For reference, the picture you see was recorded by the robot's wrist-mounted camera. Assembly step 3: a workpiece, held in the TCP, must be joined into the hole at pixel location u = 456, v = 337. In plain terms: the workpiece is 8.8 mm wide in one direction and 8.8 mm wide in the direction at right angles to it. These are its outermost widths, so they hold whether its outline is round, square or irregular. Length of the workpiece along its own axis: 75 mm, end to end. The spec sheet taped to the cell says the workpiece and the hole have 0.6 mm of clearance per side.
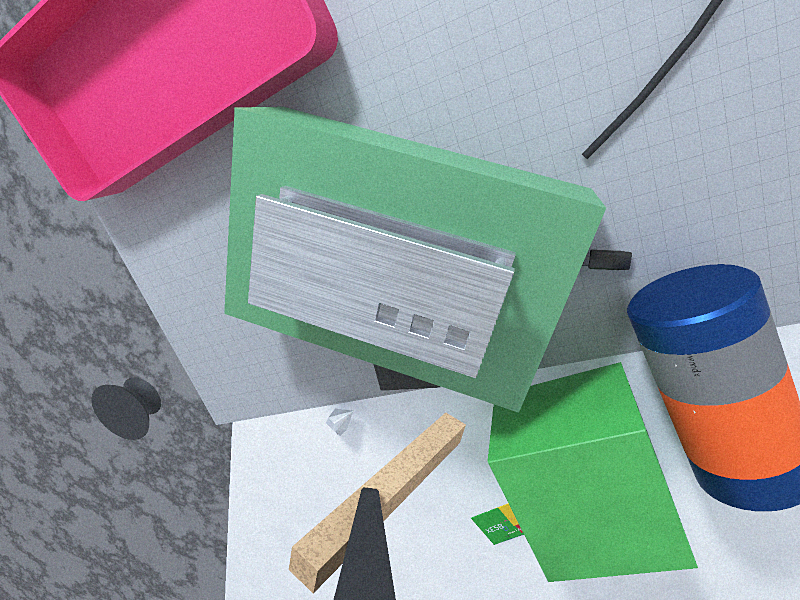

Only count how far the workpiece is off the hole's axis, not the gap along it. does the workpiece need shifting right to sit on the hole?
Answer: no
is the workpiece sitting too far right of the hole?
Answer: yes
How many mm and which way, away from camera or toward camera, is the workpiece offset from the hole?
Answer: 6.8 mm away from the camera.
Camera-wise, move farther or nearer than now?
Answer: Nearer
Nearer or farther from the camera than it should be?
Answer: farther
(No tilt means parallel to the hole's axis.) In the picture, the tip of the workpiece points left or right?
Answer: right
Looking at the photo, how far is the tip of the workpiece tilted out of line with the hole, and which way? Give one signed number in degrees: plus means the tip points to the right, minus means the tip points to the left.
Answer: 22°
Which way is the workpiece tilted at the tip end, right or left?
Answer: Right
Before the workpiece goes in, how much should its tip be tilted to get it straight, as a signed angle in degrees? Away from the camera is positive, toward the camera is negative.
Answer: -2°
